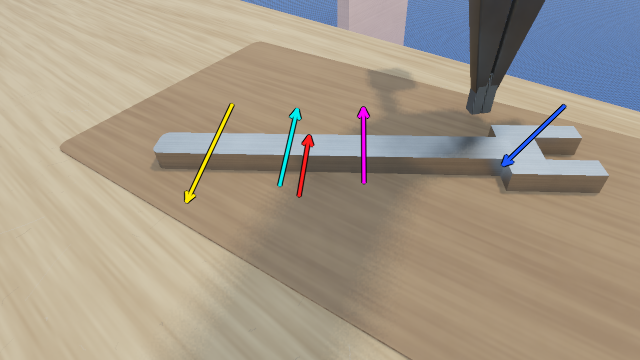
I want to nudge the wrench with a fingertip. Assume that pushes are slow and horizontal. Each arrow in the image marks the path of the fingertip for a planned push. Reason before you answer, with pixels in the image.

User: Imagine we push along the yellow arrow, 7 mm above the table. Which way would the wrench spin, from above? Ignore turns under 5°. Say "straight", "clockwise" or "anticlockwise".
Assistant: Center of mass: [383, 154]
Path: [232, 104] to [186, 201]
Looking along the push, its line passes 118 mm right of the center of mass.
Pushing on the right turns it counterclockwise.
Answer: anticlockwise
